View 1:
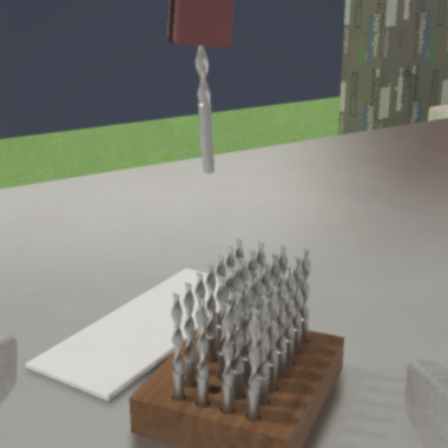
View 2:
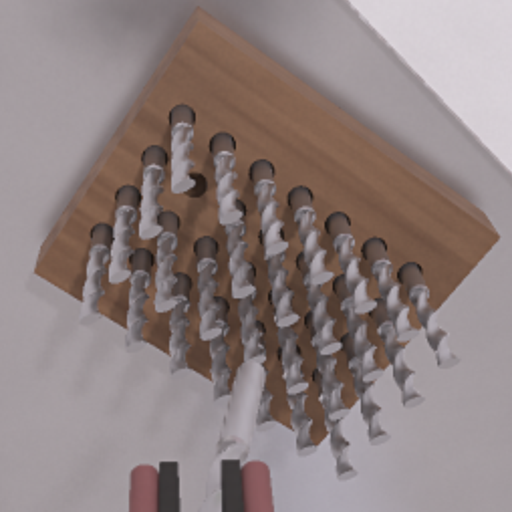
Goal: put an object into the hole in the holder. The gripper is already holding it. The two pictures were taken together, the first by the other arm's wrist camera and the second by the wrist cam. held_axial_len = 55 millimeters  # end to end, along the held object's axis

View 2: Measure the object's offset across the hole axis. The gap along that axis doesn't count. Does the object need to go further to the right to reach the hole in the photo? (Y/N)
N
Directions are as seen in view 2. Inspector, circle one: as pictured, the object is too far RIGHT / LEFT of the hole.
Right
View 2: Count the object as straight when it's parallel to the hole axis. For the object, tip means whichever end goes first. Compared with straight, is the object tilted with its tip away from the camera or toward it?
It's tilted with its tip away from the camera.
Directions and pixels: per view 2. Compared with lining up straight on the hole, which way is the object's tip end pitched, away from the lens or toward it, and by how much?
Away from the lens, 5°
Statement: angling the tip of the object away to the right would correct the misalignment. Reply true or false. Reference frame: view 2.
false
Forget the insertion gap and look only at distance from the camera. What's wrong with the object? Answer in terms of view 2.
Too far from the camera.
